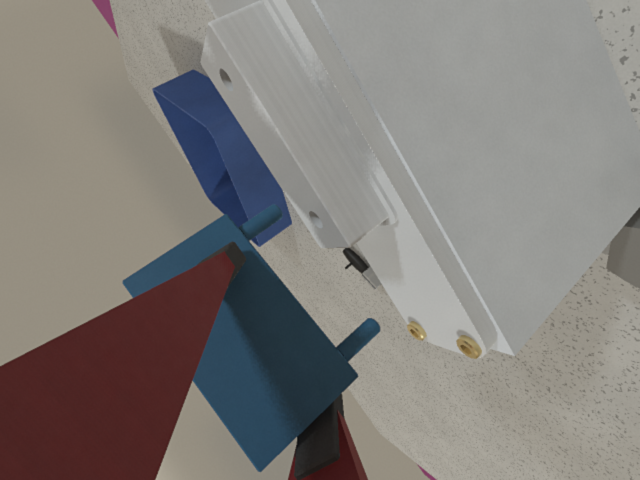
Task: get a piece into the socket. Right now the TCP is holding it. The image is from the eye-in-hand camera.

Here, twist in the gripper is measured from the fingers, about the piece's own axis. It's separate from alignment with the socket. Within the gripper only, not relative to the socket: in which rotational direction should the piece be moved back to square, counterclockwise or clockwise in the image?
Clockwise
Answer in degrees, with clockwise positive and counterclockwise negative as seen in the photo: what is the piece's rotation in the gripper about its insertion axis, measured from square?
-22.7°
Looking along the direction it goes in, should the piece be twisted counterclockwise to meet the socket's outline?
No.
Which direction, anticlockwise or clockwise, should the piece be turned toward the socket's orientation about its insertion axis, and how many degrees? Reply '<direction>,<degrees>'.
clockwise,22.7
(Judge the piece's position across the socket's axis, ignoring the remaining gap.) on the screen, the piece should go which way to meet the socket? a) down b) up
b
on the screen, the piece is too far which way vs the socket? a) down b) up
a
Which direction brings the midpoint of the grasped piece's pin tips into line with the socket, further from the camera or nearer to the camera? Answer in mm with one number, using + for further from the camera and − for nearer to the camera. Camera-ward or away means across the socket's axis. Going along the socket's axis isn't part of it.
-5.1
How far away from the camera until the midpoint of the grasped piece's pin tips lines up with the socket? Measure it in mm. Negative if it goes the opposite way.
-5.1
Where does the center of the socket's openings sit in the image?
[272, 152]
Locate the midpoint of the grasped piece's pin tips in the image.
[325, 264]
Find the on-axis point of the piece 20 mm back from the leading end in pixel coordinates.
[263, 314]
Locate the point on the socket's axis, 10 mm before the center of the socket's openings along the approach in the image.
[238, 173]
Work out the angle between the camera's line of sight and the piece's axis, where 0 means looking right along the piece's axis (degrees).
71.7
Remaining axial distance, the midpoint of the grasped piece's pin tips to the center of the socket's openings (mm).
3.8 mm
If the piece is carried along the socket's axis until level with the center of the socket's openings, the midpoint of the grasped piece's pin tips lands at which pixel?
[336, 256]
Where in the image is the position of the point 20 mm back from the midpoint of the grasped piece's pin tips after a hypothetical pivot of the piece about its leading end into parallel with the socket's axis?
[263, 314]
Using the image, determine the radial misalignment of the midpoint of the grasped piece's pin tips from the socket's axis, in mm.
30.6
